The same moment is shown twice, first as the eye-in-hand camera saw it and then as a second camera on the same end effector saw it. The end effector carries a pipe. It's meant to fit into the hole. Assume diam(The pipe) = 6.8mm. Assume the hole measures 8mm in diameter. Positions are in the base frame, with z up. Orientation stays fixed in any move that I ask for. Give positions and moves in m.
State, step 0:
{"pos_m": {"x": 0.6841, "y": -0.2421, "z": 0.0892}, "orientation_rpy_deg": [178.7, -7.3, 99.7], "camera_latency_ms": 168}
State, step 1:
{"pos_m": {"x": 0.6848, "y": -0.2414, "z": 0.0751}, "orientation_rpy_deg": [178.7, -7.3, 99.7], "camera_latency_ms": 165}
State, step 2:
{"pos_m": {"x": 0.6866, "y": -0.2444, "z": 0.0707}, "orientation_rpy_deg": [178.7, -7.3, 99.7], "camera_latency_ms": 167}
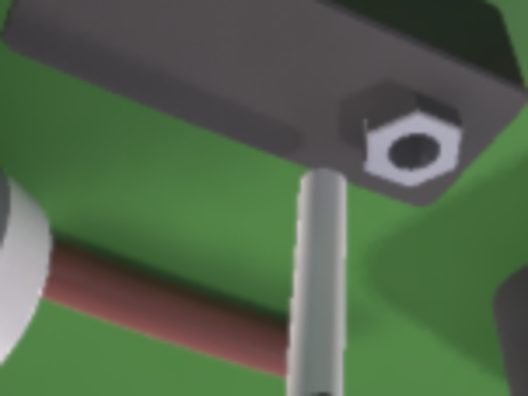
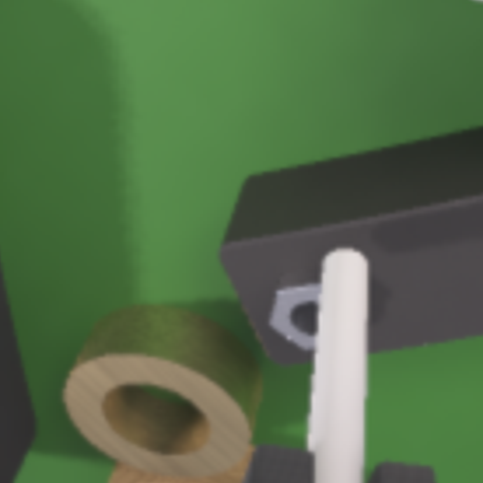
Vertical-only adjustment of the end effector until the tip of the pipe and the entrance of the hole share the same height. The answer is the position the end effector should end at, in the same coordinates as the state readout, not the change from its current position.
{"x": 0.6866, "y": -0.2444, "z": 0.0693}
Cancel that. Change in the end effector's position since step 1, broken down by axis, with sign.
{"x": 0.0018, "y": -0.0030, "z": -0.0044}
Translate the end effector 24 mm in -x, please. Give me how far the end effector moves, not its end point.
{"x": -0.0240, "y": 0.0000, "z": 0.0000}
